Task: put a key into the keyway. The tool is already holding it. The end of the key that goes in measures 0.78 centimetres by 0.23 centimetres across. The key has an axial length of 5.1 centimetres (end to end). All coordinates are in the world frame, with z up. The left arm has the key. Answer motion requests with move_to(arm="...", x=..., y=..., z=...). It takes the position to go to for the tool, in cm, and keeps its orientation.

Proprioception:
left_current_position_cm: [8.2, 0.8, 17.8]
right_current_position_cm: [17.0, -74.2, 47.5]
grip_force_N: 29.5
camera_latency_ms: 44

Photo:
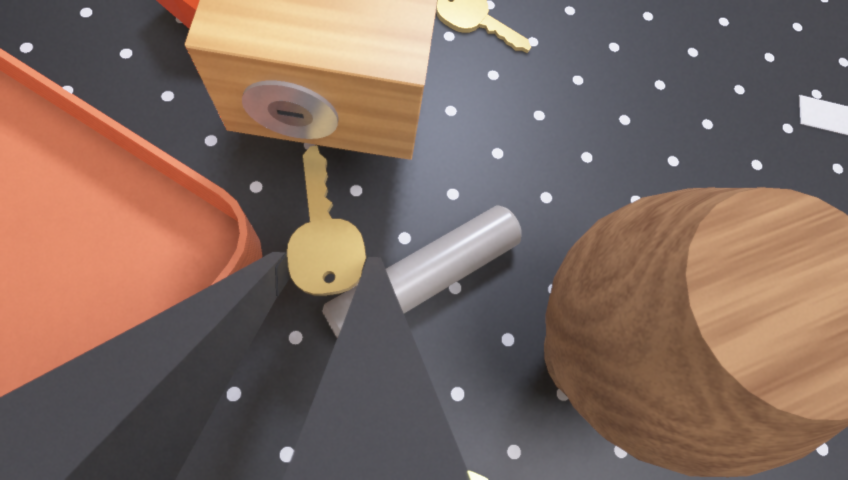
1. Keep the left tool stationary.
move_to(arm="left", x=8.2, y=0.8, z=17.8)
